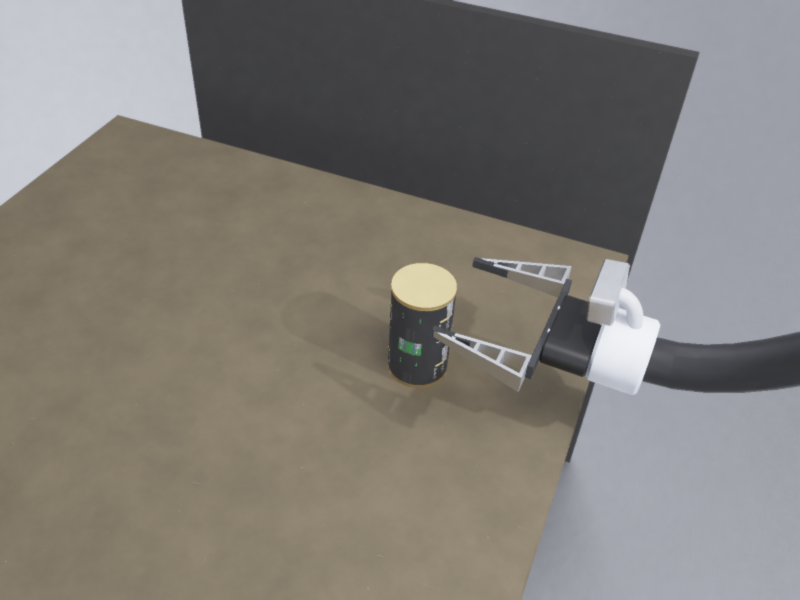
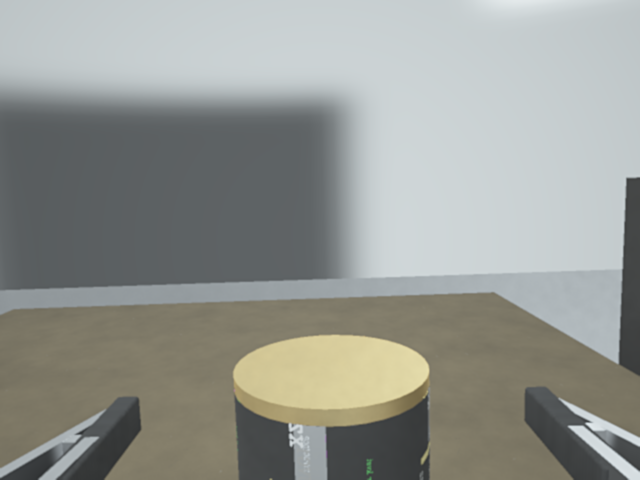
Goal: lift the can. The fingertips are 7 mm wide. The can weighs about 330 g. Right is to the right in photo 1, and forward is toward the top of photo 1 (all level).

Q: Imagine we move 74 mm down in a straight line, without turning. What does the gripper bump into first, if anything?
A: Nothing
